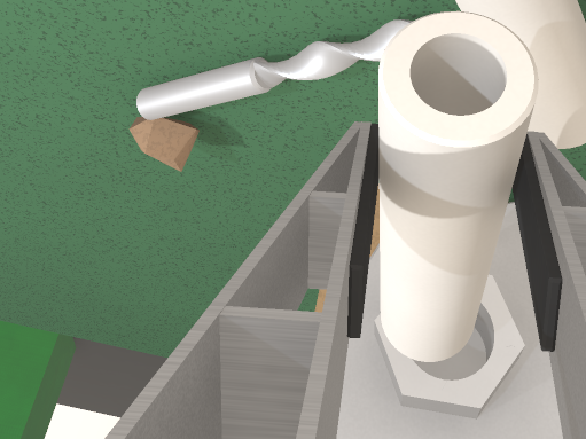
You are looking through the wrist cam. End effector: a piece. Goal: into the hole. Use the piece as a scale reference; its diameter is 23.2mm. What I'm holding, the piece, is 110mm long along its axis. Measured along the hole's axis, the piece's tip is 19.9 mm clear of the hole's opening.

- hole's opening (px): (449, 332)
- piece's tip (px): (427, 312)
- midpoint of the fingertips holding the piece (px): (446, 155)
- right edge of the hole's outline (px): (494, 343)
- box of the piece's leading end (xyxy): [380, 266, 475, 362]
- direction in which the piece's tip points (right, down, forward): [0.01, 0.59, 0.81]
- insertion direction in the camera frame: [0.00, 0.59, 0.81]
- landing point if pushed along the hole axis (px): (424, 336)
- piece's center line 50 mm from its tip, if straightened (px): (439, 233)
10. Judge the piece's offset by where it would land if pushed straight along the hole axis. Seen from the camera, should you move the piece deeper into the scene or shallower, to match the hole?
Deeper
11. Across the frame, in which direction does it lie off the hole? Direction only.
left
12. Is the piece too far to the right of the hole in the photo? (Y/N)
N
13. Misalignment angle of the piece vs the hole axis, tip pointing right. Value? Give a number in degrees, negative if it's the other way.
0
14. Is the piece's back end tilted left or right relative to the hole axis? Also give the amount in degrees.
0°
